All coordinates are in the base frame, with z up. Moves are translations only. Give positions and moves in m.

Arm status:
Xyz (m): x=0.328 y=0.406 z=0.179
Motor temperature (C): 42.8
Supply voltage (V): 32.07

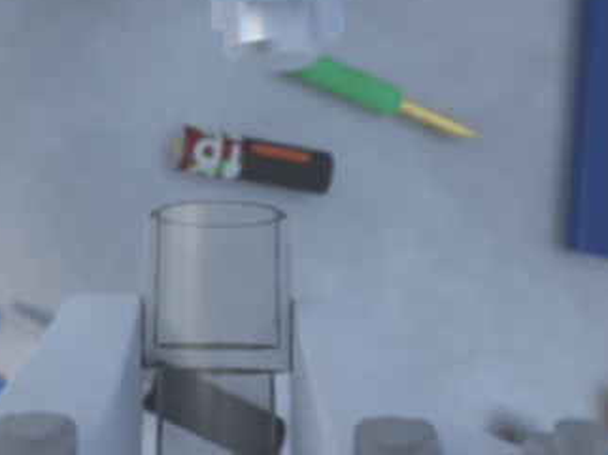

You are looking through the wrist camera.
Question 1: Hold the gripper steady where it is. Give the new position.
x=0.328 y=0.406 z=0.179
